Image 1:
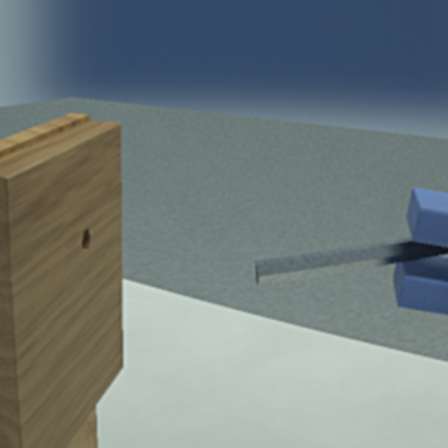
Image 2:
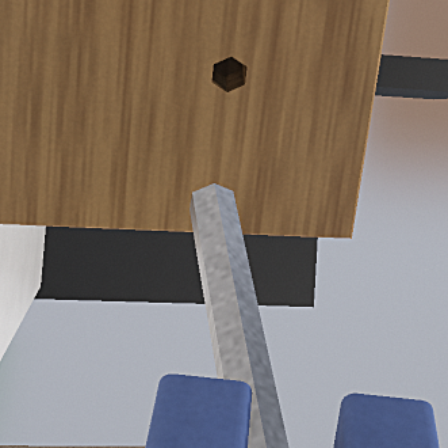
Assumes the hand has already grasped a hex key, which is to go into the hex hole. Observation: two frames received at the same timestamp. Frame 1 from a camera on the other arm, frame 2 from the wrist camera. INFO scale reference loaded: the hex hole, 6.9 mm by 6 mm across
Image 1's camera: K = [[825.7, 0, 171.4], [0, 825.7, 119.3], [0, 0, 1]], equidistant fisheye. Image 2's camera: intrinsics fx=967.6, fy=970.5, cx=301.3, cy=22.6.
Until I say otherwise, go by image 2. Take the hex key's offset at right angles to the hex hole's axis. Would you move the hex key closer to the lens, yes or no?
No
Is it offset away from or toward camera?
Toward
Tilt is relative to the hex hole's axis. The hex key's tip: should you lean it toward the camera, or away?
away
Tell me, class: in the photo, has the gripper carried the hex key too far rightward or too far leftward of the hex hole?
It has carried it too far leftward.
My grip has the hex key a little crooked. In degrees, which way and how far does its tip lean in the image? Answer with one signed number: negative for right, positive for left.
4°
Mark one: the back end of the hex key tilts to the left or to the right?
right
